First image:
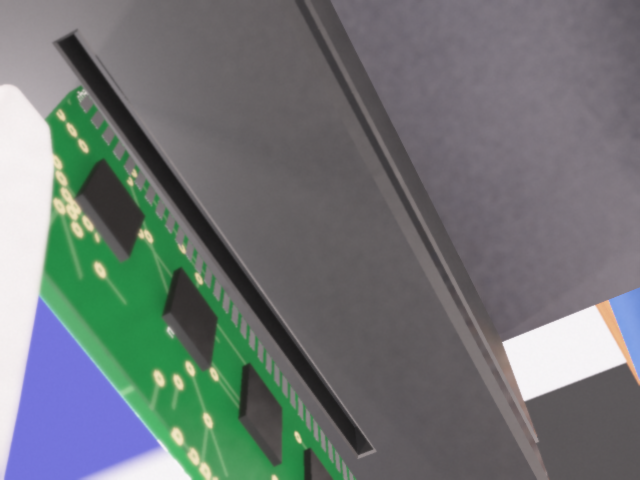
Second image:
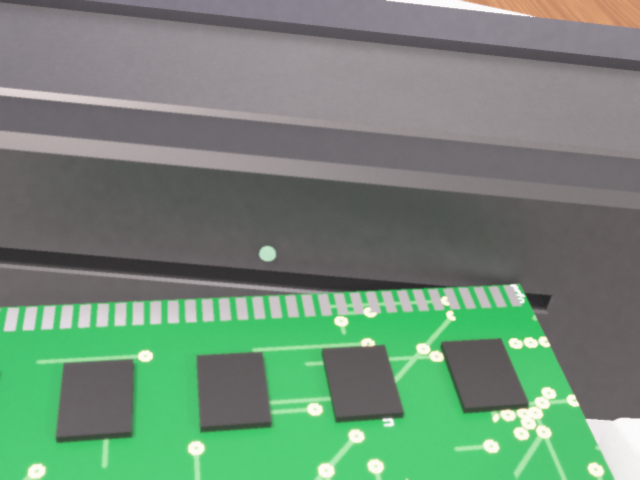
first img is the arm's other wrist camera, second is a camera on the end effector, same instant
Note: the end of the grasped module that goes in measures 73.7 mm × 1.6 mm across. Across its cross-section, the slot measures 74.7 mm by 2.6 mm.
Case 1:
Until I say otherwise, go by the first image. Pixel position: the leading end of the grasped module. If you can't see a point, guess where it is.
(251, 339)

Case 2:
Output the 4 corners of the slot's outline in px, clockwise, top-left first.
(59, 48), (80, 37), (372, 448), (356, 454)

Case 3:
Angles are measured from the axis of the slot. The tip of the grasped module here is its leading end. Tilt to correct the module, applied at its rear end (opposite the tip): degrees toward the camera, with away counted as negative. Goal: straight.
-9°

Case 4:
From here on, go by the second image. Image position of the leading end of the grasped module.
(230, 300)

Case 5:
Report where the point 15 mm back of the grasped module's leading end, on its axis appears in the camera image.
(240, 399)

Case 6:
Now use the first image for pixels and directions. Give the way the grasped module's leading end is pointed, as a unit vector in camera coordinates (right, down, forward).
[-0.04, -0.43, 0.90]

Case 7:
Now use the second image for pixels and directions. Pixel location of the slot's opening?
(265, 280)

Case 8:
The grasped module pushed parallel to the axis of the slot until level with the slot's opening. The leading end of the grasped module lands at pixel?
(234, 270)

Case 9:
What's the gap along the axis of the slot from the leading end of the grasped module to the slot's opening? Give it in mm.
5.8 mm

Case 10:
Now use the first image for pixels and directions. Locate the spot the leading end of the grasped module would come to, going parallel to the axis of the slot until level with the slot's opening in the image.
(252, 309)

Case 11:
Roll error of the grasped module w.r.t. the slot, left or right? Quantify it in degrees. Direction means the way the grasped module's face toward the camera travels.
2° left

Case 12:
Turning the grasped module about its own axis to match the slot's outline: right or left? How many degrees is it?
2° right

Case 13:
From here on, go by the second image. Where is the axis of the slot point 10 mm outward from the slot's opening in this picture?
(260, 334)

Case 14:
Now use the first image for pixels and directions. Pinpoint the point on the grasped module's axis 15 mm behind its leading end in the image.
(247, 413)

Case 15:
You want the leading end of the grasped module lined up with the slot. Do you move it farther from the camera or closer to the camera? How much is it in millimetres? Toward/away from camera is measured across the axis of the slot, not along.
4.0 mm closer

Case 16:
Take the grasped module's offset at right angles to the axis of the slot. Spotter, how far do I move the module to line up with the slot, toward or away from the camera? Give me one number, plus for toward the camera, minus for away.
+4.0 mm

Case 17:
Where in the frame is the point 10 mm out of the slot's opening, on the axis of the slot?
(243, 337)

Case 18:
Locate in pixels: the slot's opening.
(244, 285)

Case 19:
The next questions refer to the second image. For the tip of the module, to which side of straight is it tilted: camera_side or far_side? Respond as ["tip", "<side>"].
["tip", "camera_side"]

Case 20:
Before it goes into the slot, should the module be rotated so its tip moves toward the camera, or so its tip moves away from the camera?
It should be rotated so its tip moves away from the camera.
